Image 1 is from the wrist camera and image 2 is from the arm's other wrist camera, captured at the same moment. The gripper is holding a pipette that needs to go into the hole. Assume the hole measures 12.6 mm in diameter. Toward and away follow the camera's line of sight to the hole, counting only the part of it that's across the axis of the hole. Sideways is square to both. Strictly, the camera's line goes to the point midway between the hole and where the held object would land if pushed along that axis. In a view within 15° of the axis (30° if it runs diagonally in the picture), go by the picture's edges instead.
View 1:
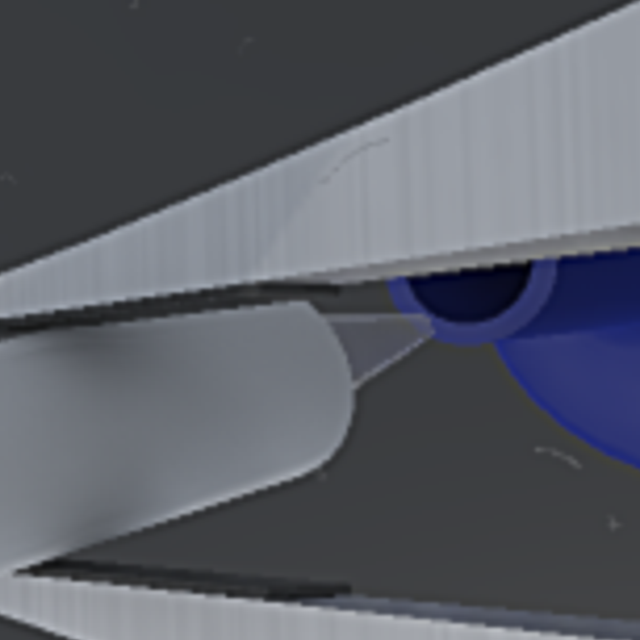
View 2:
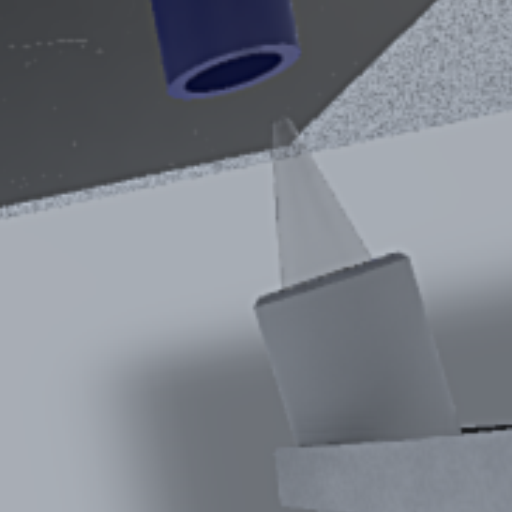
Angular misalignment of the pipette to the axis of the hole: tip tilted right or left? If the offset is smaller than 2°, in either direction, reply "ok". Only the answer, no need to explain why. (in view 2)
Left
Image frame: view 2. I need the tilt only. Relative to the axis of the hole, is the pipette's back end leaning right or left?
Right
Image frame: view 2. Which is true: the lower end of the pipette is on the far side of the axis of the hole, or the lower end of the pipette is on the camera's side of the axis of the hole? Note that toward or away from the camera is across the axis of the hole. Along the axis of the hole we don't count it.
Far side
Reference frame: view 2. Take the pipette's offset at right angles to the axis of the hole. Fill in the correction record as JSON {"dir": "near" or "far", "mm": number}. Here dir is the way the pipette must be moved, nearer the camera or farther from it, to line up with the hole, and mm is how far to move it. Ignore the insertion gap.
{"dir": "near", "mm": 4.0}
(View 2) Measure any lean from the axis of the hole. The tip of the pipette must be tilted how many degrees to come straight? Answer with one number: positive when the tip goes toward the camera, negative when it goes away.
-5.1°
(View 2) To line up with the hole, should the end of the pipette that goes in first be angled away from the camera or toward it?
away
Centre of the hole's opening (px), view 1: (466, 263)
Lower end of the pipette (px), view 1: (421, 327)
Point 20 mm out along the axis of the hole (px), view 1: (317, 277)
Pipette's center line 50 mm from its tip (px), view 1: (27, 447)
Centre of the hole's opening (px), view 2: (232, 73)
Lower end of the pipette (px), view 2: (279, 120)
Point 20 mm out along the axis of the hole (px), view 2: (260, 223)
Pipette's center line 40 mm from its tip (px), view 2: (365, 403)
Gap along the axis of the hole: 6.7 mm
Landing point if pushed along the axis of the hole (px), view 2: (270, 70)
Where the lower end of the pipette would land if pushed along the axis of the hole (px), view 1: (469, 322)
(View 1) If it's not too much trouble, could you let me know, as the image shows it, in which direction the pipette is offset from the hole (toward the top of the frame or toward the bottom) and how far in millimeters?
Toward the bottom of the frame, 6.1 mm
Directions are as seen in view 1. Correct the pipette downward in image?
No
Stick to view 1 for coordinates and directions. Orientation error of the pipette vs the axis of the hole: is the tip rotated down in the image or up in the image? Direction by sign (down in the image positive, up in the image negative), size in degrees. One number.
-8.1
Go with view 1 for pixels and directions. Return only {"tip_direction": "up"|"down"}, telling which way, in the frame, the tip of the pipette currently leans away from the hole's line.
{"tip_direction": "up"}
